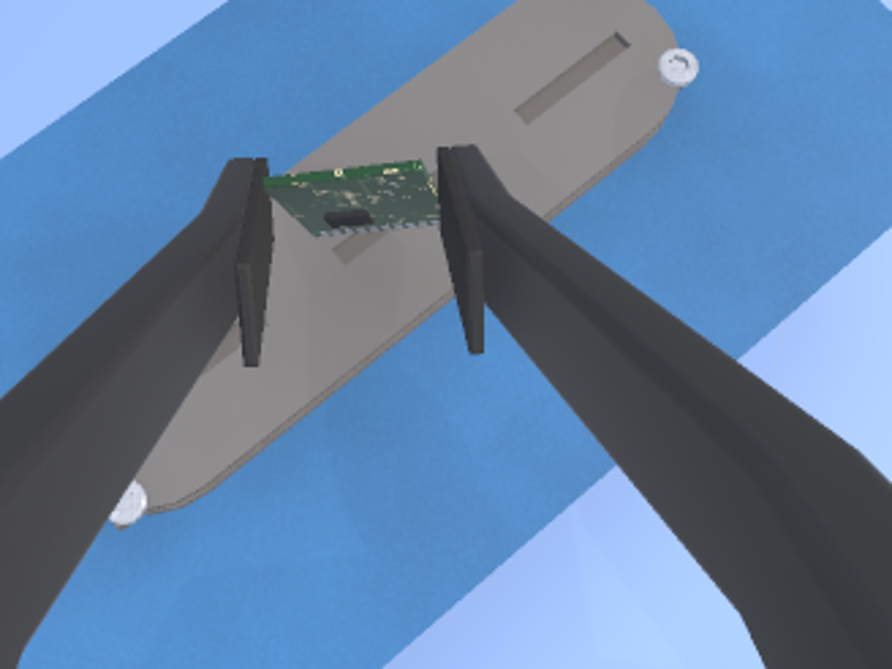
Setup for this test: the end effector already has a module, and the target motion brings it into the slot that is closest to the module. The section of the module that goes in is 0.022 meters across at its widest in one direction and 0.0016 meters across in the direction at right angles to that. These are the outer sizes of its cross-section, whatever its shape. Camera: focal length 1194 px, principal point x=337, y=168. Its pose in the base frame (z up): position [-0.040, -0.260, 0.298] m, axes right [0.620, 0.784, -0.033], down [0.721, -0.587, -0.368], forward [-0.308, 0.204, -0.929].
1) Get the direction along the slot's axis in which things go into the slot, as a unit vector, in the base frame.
[0.00, 0.00, -1.00]
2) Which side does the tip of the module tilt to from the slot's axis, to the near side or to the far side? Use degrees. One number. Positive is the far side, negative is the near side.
7
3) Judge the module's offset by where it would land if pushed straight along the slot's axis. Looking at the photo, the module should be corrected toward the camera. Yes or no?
No
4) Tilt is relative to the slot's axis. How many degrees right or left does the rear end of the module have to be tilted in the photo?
9° right.
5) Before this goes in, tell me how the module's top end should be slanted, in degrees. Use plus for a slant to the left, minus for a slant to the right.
-9°
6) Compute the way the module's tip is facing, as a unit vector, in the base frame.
[0.01, 0.20, -0.98]
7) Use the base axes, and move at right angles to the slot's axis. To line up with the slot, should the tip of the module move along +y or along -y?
+y
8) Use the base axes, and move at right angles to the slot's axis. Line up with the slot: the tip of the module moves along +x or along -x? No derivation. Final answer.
-x
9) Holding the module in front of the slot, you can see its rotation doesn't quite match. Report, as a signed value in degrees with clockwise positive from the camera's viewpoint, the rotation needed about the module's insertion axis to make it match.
-36 degrees
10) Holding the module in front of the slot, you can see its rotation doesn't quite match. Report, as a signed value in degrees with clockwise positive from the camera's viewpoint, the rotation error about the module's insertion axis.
+36 degrees
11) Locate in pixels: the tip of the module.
x=381, y=226
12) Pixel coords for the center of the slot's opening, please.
x=394, y=214
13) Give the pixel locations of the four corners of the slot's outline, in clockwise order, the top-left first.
x=331, y=249, x=443, y=164, x=456, y=179, x=345, y=265
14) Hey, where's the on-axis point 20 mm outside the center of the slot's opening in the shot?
x=396, y=170
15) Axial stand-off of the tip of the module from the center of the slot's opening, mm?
5 mm
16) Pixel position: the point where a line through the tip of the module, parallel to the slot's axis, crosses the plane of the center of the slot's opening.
x=381, y=235
